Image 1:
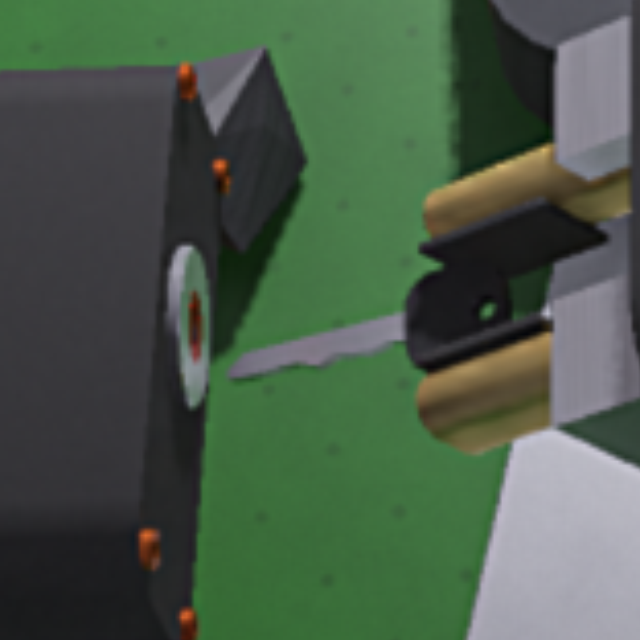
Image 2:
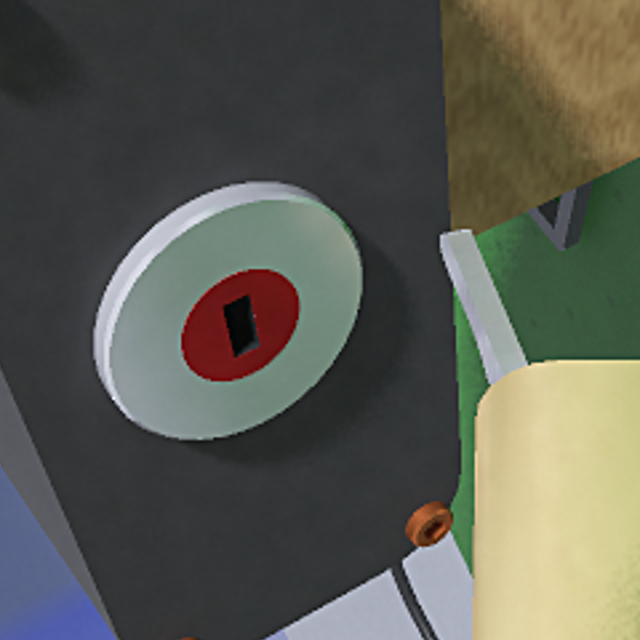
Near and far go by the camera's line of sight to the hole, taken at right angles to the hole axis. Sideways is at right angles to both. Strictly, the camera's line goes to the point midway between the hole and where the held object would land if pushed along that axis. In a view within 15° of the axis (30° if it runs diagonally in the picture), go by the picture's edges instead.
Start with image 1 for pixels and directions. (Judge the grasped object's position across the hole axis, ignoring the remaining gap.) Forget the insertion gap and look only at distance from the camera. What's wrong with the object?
Too far from the camera.
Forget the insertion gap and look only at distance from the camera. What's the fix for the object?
Move it toward the camera.
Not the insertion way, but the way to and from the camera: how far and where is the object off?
19.8 mm too far from the camera
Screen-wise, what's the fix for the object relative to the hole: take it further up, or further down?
Take it further up on the screen.
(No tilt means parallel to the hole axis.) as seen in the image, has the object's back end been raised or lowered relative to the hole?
it's been raised.
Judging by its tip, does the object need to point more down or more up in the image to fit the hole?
up
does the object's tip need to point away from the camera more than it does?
no
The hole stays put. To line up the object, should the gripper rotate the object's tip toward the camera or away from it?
Rotate the tip 16° toward the camera.
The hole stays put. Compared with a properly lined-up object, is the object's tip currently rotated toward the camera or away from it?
The tip is rotated 16° away from the camera.
